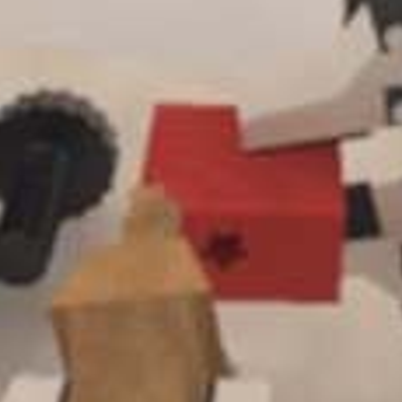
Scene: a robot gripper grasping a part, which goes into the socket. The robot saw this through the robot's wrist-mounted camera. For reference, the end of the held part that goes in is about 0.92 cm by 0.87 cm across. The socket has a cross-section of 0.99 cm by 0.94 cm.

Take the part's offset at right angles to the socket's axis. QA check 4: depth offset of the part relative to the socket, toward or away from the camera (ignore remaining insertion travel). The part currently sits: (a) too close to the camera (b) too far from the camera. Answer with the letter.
a
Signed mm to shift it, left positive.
-13.1 mm
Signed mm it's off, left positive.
13.1 mm
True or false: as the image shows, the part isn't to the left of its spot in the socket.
False
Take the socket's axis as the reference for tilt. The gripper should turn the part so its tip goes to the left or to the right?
So the tip goes to the right.
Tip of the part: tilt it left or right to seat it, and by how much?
Right by 4.4°
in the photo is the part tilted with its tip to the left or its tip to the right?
left
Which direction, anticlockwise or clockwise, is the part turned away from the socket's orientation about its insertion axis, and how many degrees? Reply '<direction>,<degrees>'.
anticlockwise,7.1
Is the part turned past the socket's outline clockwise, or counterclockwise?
counterclockwise
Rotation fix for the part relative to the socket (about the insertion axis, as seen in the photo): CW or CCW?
CW
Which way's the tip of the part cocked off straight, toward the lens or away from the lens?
Toward
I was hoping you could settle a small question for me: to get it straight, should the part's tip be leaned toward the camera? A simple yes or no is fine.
No
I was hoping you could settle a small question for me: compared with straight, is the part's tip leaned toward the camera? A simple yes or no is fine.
Yes
